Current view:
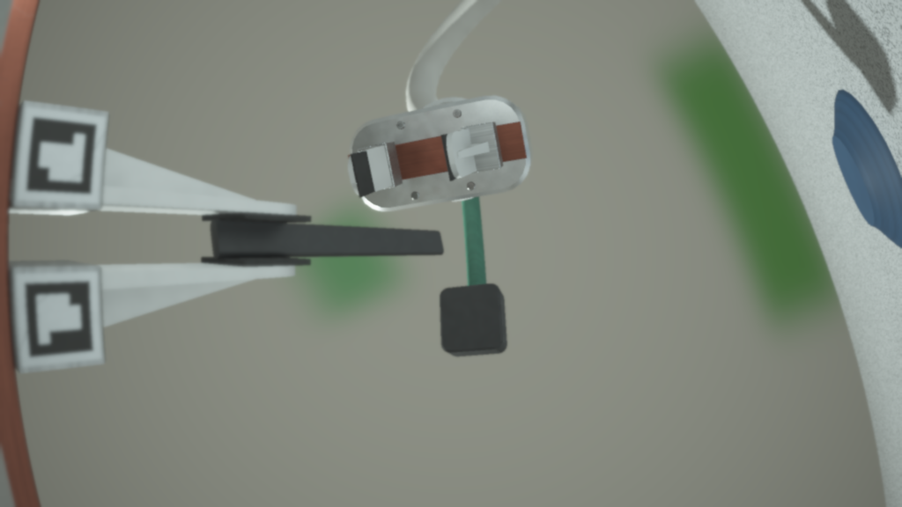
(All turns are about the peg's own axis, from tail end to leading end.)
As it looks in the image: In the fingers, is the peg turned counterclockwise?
Yes
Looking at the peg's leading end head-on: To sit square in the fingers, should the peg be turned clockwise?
No
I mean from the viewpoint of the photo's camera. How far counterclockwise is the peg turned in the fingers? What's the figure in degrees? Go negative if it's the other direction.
15
